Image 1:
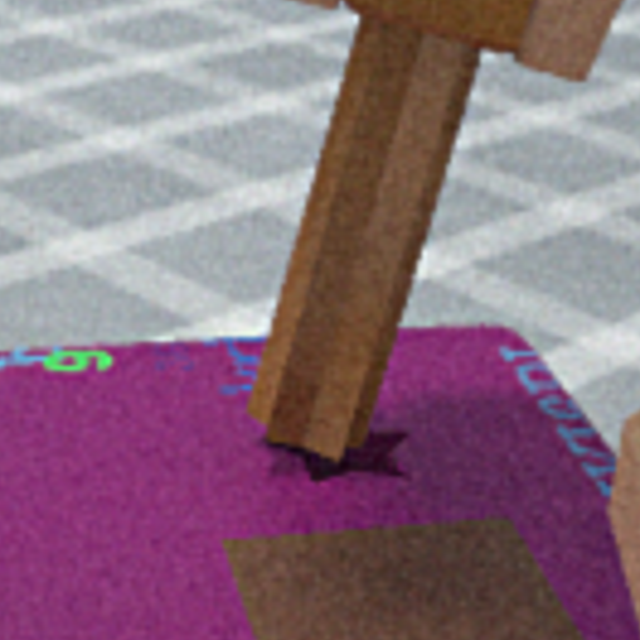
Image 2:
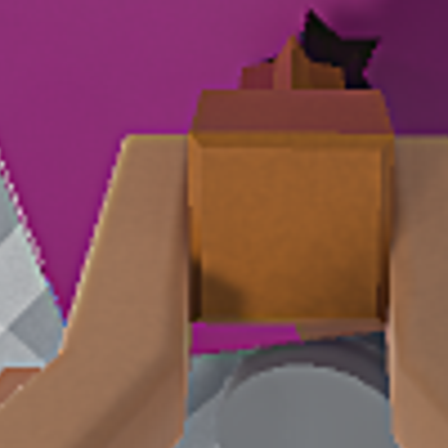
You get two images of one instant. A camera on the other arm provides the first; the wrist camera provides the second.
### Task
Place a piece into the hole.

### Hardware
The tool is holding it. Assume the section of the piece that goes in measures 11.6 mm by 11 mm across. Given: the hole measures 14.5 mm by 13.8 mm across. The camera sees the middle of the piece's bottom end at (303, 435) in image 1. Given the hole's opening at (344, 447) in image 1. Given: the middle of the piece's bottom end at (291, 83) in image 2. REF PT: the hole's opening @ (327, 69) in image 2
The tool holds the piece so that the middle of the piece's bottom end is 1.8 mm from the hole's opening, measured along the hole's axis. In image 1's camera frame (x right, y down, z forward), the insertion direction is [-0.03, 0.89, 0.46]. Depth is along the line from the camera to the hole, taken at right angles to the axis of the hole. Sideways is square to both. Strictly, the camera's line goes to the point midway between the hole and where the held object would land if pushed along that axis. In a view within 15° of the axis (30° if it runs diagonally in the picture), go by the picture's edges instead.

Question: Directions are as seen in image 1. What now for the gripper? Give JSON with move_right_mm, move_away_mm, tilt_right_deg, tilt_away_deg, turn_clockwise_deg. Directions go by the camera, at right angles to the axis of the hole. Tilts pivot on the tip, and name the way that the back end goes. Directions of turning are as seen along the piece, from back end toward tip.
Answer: {"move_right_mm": 3.9, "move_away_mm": 1.2, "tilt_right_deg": -13, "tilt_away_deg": -11, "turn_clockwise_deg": -16}
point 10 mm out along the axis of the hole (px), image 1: (349, 353)
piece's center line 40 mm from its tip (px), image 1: (426, 22)
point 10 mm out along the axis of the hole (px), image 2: (308, 103)
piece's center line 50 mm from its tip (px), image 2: (290, 207)
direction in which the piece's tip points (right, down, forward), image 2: [-0.01, -0.24, 0.97]
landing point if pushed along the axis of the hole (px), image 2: (295, 77)
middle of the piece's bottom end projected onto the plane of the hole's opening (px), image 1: (302, 451)
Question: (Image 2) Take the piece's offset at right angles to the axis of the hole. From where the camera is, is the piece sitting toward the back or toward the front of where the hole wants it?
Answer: back
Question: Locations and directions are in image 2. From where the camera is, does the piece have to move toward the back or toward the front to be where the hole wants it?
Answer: front
